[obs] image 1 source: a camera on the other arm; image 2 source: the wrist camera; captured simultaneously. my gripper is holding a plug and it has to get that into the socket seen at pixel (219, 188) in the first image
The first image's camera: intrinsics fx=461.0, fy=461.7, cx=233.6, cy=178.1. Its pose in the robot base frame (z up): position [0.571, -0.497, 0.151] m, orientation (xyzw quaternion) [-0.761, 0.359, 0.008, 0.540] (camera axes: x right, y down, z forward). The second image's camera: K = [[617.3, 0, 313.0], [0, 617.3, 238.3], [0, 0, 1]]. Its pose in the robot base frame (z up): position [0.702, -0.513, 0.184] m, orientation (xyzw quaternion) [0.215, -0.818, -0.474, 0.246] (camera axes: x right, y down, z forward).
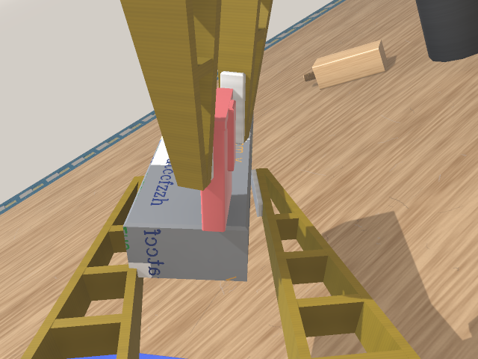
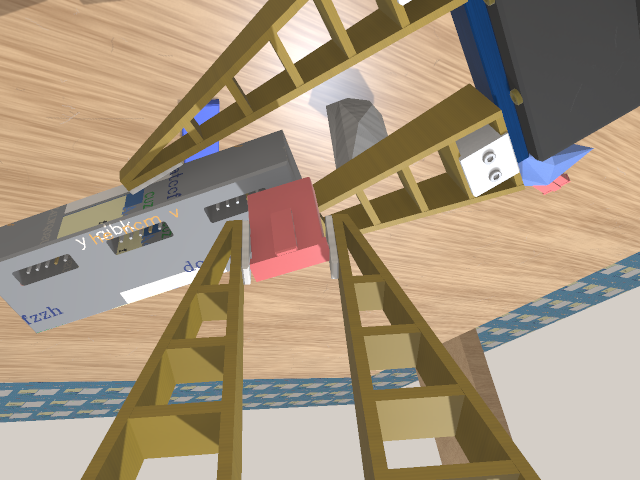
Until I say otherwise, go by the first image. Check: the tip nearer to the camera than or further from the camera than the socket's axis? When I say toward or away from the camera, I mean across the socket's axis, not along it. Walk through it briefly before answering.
The first image: tip at (217, 210), socket at (219, 188)
The second image: tip at (280, 193), socket at (237, 205)
Let g be the gap along the axis, d the offset away from the first image's camera, and s the offset to the right in the first image
s ≈ -0.6 mm
In the first image it looks -5.5 mm out along the axis: 0.85 g + 0.53 d = -5.5
In the second image it looks 11.9 mm across the axis (right is positive): -0.91 d - 0.42 s = 11.9
Solving: g = 1.5 mm, d = -12.8 mm
=> Nearer

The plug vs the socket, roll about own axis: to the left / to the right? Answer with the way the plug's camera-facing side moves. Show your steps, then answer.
Across its tip, its midline runs from (206, 209) to (228, 211)
Matched to the socket, that would run from (206, 210) to (228, 210)
So it's rolled about 2° to the left
=> Left

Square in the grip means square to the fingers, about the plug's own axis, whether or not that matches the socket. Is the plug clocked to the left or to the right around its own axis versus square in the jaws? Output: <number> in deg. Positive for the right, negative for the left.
15
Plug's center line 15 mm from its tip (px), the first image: (216, 157)
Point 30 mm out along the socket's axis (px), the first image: (218, 84)
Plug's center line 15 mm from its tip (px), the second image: (285, 227)
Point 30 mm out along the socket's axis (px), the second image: (241, 279)
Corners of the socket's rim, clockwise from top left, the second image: (202, 208), (265, 187), (272, 203), (211, 223)
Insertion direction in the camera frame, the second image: [-0.12, -0.64, 0.76]
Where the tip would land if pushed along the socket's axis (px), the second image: (280, 189)
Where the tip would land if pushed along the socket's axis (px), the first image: (217, 215)

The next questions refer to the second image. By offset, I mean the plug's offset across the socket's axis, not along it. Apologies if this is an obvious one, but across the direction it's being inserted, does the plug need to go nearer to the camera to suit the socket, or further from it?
further

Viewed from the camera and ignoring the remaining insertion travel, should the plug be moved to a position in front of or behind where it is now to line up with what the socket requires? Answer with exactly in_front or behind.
behind

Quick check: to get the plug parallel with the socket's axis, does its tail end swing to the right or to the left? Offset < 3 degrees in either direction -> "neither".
neither

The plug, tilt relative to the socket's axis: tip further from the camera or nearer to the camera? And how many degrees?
0 degrees
